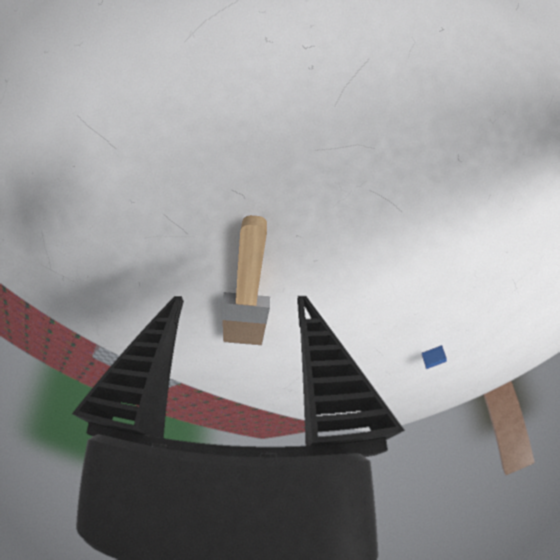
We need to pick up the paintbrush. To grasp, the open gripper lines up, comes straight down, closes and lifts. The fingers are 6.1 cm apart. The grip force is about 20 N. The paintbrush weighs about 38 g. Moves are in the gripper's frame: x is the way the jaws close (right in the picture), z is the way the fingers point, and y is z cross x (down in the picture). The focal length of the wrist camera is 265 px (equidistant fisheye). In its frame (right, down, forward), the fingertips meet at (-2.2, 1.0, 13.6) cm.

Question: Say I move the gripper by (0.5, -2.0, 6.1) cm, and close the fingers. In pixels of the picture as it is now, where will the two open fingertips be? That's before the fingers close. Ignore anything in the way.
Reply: (206, 205) and (301, 203)

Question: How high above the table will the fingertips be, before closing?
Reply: 0.8 cm

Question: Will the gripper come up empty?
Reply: Yes
